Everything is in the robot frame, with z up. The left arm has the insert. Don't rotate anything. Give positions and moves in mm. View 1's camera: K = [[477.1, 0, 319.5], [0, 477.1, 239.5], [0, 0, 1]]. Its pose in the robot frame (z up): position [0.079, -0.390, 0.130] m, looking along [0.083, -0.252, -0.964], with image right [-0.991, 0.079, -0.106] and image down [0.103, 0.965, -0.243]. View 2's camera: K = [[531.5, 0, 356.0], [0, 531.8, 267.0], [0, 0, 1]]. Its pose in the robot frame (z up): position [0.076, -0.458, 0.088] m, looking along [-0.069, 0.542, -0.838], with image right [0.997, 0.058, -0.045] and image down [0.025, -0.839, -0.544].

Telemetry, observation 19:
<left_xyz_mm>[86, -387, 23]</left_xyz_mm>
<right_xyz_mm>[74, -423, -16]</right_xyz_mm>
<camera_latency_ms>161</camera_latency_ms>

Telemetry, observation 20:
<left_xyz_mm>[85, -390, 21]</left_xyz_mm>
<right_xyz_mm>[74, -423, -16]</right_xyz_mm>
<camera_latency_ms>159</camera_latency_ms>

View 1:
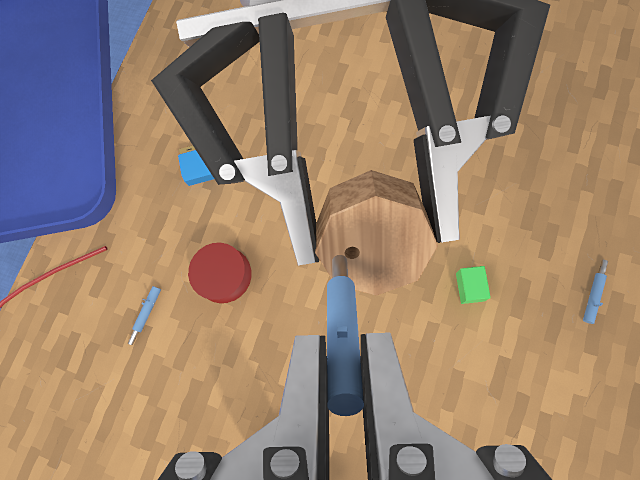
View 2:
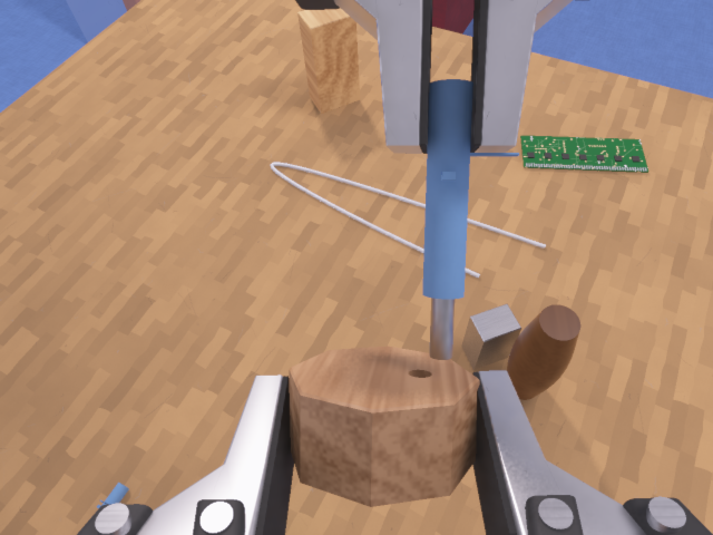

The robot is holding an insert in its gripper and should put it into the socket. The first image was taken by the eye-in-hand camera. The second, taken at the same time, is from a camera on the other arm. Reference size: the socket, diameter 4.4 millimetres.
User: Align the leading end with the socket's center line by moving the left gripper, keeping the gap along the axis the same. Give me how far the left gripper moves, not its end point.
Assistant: [-4, 0, 0]
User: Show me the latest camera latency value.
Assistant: 159 ms
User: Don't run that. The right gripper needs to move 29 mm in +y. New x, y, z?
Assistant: [74, -394, -16]
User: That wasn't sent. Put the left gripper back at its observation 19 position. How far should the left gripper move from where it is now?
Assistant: [1, 3, 2]
